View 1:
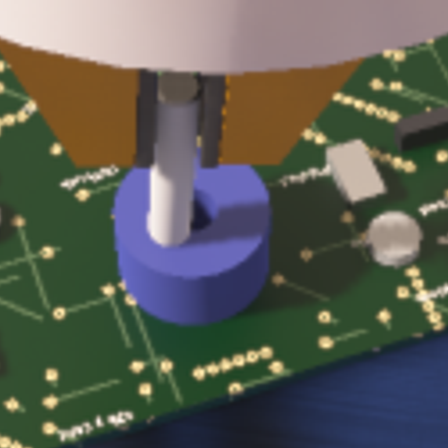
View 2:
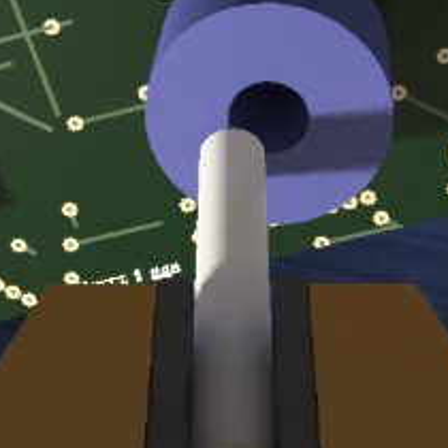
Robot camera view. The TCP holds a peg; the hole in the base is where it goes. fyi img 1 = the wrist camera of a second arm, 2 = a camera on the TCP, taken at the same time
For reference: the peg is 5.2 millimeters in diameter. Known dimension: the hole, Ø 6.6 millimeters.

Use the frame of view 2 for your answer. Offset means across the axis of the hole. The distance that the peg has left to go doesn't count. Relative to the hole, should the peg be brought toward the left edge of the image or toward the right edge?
It should be brought toward the right edge.
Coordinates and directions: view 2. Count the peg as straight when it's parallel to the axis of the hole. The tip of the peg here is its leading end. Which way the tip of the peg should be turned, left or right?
It should be turned to the right.
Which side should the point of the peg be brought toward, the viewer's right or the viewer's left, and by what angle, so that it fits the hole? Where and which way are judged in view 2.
The viewer's right, 4°
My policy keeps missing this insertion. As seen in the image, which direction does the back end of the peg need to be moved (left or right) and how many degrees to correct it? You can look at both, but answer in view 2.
Left, 4 degrees
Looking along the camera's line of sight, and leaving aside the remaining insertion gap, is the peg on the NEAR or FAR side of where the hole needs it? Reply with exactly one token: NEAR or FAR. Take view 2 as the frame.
FAR
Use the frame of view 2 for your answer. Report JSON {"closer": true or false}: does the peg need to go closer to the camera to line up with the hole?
{"closer": true}
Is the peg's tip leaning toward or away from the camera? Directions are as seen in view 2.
It's leaning toward the camera.
